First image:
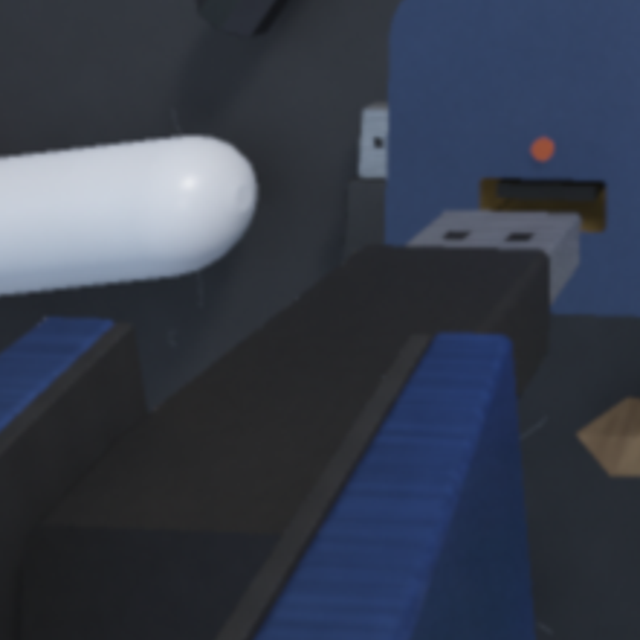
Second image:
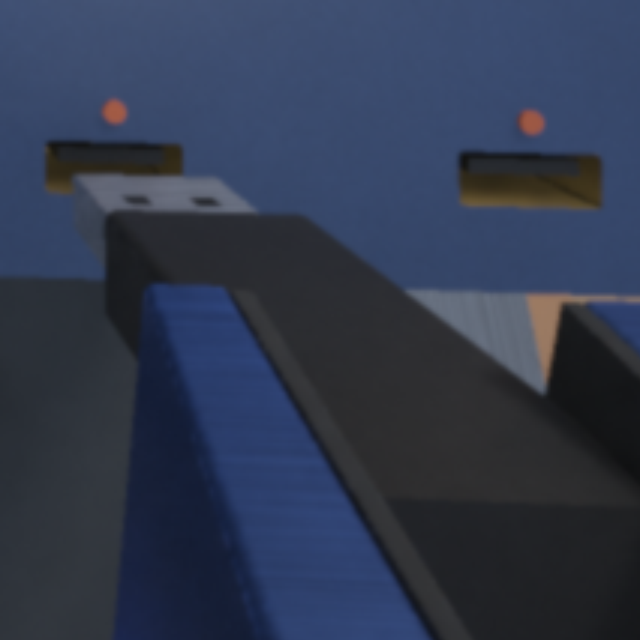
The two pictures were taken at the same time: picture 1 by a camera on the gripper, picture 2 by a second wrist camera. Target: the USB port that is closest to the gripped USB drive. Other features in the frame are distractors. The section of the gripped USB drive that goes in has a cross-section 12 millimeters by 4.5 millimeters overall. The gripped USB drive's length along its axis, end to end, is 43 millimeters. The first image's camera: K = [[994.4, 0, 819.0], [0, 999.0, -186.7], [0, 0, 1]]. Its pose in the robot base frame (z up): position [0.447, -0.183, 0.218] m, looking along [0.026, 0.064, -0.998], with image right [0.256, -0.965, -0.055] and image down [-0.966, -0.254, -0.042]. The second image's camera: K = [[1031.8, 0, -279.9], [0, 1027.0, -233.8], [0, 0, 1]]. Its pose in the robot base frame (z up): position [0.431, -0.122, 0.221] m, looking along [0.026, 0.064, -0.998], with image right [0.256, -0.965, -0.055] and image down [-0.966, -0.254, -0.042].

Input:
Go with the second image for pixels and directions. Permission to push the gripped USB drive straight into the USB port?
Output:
Yes. It's lined up and straight, so slide it straight in.
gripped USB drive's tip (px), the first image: (512, 237)
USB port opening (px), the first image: (542, 204)
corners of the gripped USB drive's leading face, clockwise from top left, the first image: (445, 209), (580, 212), (580, 265), (444, 262)
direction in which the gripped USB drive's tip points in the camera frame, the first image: [0.05, 0.04, 1.00]
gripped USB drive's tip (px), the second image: (144, 202)
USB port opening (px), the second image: (114, 168)
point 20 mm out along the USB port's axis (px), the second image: (204, 264)
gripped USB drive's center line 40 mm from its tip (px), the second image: (467, 538)
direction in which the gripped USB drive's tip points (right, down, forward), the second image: [0.05, 0.04, 1.00]
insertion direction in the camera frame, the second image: [0.06, 0.04, 1.00]
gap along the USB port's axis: 8 mm
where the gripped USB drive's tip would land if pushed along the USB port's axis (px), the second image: (114, 169)
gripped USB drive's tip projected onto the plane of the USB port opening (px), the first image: (542, 205)
